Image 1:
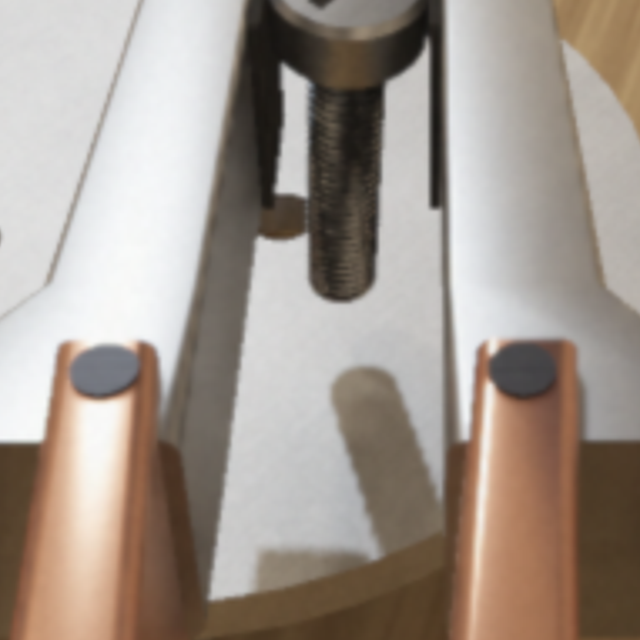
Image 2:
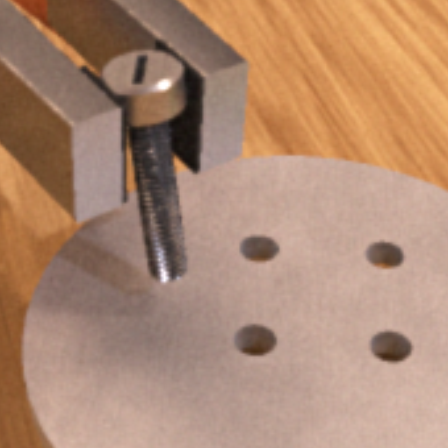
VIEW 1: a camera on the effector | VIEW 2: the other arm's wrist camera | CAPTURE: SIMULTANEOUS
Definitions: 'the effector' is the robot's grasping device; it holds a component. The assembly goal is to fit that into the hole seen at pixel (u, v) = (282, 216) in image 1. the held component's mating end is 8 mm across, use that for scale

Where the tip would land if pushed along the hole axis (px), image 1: (343, 330)
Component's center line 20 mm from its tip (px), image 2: (156, 189)
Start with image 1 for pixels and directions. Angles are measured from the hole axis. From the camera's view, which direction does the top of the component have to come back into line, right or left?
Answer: Left
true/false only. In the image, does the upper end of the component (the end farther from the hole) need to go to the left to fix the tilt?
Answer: true
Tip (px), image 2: (168, 270)
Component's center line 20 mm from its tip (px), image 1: (344, 160)
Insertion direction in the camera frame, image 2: [-0.06, 0.73, 0.68]
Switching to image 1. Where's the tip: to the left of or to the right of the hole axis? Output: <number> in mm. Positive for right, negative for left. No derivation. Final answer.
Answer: 6.6
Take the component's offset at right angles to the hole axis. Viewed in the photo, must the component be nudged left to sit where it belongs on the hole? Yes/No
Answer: Yes
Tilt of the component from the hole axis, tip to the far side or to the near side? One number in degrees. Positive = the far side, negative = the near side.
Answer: 7
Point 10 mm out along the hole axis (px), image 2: (257, 304)
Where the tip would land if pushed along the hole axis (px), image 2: (169, 302)
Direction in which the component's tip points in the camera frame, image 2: [0.05, 0.77, 0.63]
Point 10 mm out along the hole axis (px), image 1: (278, 157)
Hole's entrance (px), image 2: (255, 340)
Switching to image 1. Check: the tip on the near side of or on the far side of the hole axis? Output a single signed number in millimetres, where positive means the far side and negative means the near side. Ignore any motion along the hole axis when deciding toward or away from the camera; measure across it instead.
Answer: -19.1
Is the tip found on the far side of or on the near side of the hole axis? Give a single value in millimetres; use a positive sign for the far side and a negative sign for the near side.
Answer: -19.1
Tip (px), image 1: (341, 276)
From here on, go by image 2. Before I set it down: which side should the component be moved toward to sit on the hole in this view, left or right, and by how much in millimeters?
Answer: Right, 17.6 millimeters
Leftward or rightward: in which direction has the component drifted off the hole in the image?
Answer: Leftward
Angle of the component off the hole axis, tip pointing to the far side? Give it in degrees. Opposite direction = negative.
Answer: -4
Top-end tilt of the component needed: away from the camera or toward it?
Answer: The top end needs tilting 4° toward the camera.
